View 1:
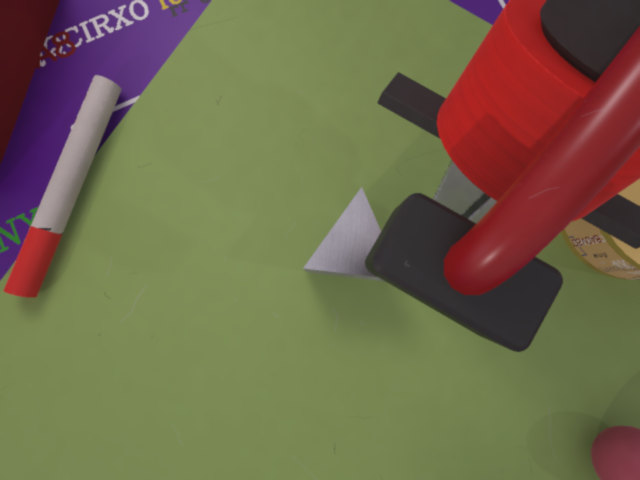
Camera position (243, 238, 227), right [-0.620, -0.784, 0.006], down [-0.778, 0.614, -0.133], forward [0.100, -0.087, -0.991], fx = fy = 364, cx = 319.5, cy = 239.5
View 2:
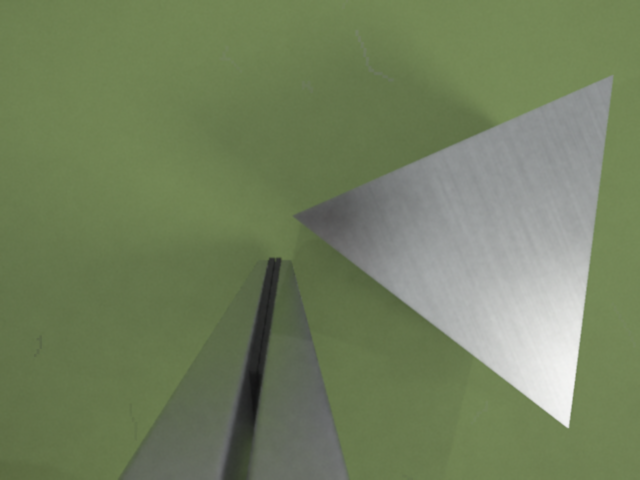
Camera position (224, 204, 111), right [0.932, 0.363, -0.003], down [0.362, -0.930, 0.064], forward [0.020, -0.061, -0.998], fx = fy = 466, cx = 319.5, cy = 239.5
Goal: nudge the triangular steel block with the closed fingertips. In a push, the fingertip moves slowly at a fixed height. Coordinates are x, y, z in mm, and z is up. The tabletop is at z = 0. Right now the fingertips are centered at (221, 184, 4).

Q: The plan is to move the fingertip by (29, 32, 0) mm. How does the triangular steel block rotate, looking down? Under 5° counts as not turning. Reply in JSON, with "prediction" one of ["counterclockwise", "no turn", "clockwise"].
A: {"prediction": "clockwise"}

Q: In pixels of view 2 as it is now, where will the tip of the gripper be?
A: (448, 201)

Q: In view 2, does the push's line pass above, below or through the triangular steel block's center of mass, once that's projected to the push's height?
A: Above it
